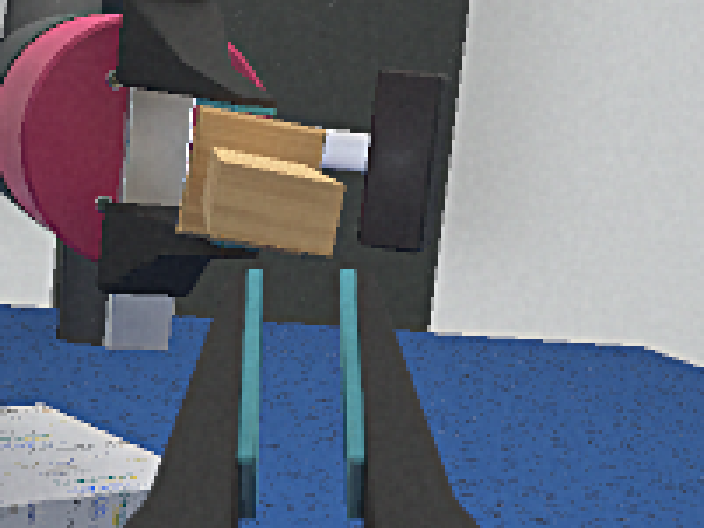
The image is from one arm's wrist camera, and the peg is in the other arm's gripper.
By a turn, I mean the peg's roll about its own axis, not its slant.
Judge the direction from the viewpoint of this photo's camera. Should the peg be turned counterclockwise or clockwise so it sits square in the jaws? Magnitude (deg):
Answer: counterclockwise, 5°
